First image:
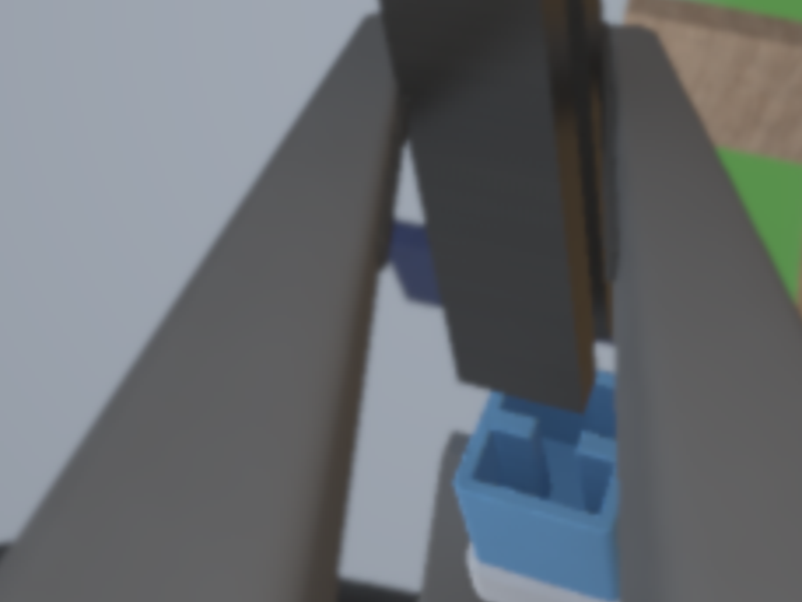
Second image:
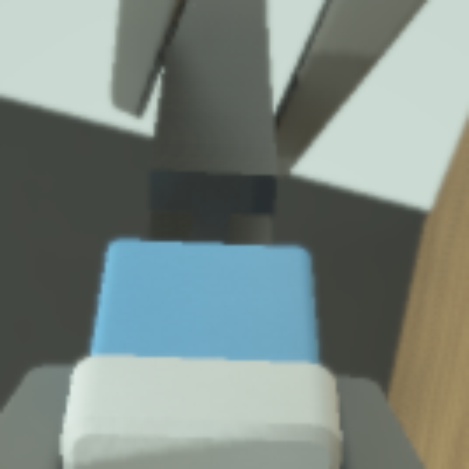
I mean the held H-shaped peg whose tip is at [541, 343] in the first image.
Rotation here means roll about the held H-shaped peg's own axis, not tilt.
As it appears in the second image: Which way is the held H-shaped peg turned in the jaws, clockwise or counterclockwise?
Counterclockwise
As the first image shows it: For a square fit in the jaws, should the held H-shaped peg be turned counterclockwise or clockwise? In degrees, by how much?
Counterclockwise, 19 degrees
